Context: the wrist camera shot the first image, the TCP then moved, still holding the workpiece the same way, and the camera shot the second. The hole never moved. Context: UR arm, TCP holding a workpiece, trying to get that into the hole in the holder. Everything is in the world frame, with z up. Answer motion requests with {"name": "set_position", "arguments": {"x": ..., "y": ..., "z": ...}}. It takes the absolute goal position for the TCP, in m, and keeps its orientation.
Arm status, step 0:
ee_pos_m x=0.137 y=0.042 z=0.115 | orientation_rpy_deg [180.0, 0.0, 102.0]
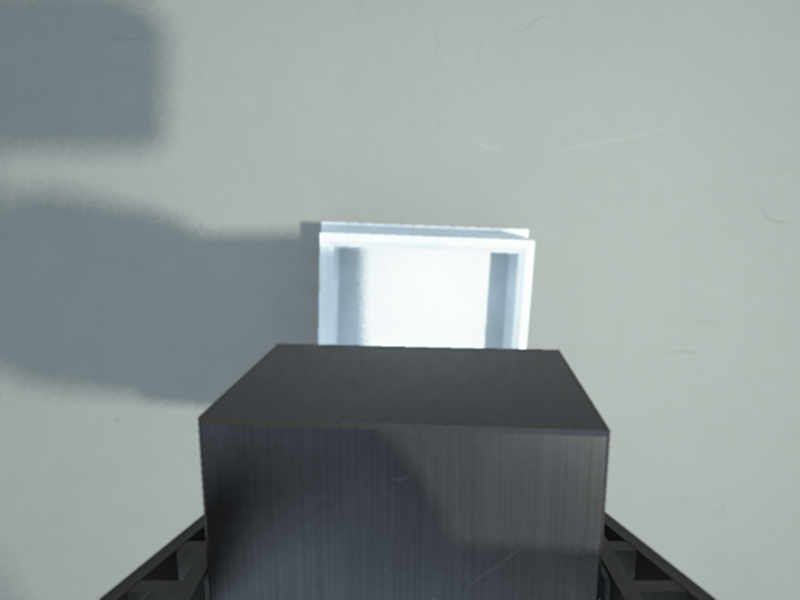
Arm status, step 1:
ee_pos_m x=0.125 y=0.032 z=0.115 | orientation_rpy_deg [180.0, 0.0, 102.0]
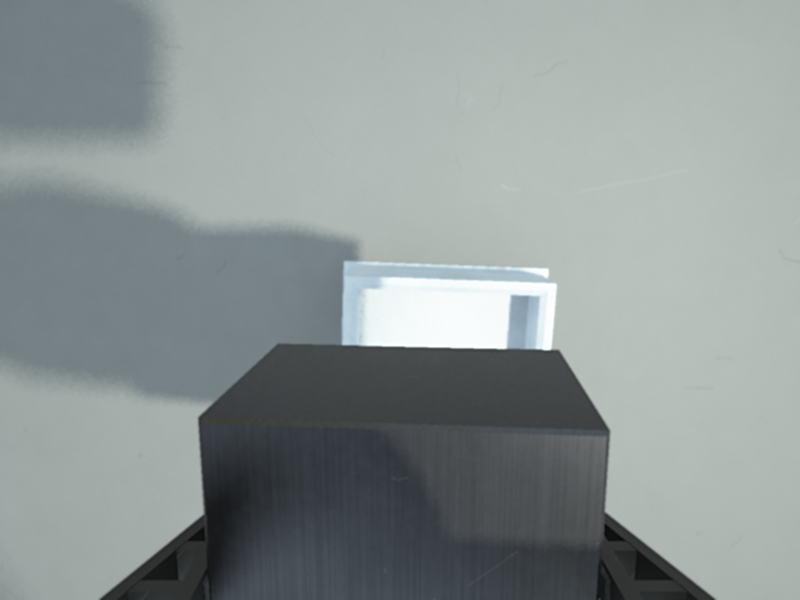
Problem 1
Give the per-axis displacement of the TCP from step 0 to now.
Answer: x=-0.012 y=-0.010 z=0.000
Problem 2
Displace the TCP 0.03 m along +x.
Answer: {"name": "set_position", "arguments": {"x": 0.155, "y": 0.032, "z": 0.115}}
